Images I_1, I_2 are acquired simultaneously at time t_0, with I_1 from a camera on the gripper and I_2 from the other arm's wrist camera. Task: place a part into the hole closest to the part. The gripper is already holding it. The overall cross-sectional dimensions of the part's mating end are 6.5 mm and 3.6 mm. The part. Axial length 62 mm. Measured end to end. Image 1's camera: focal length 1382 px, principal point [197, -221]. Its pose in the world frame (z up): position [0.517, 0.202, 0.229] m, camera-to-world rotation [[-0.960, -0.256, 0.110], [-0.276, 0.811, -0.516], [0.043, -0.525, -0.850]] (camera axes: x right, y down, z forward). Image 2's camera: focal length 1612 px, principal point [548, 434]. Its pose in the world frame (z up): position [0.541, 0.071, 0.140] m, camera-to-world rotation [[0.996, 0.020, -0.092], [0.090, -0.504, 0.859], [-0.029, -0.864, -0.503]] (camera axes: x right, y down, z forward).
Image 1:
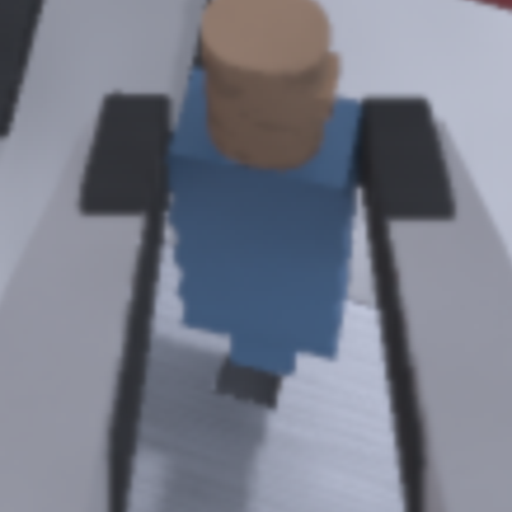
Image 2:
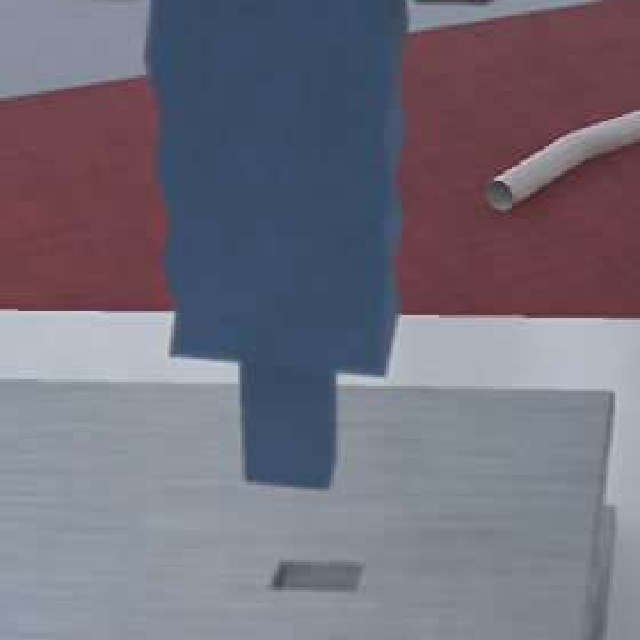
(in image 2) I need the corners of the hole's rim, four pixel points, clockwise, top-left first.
[281, 560], [362, 562], [353, 590], [270, 587]
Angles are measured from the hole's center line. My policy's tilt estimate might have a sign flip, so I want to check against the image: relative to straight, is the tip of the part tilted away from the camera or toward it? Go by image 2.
The tip is tilted away from the camera.
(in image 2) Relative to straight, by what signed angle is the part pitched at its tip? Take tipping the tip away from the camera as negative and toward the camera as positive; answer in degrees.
-11°
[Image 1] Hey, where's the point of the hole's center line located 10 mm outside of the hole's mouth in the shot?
[256, 366]
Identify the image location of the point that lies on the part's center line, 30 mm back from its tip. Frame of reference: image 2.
[283, 128]
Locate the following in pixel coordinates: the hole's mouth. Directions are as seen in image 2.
[316, 574]
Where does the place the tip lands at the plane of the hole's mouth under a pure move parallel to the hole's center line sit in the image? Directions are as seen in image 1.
[257, 369]
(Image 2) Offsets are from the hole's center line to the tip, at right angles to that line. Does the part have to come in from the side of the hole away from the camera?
No
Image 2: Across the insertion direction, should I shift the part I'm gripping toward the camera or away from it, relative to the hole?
I should shift it away from the camera.
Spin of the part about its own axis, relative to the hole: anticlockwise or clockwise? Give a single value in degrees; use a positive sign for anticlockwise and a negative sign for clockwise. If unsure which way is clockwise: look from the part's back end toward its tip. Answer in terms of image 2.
2
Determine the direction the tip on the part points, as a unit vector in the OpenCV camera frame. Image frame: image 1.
[0.04, 0.68, 0.73]
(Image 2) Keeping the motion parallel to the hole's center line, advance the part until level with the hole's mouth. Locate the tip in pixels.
[305, 584]
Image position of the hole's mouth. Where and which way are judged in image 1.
[249, 381]
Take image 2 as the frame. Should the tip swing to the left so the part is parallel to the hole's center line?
no
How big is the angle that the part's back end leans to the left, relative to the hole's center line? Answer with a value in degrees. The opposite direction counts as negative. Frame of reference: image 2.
-4
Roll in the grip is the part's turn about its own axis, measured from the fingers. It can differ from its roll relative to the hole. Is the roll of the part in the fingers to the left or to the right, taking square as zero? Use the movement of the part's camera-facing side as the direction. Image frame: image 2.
left
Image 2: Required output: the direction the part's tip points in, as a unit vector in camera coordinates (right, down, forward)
[-0.09, 0.76, 0.65]
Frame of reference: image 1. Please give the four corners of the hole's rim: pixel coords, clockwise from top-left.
[224, 353], [283, 372], [274, 409], [214, 390]
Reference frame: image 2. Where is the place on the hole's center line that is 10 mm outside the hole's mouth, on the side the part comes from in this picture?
[303, 469]
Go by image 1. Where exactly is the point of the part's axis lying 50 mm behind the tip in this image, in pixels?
[265, 110]
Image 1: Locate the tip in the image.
[265, 353]
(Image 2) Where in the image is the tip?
[291, 471]
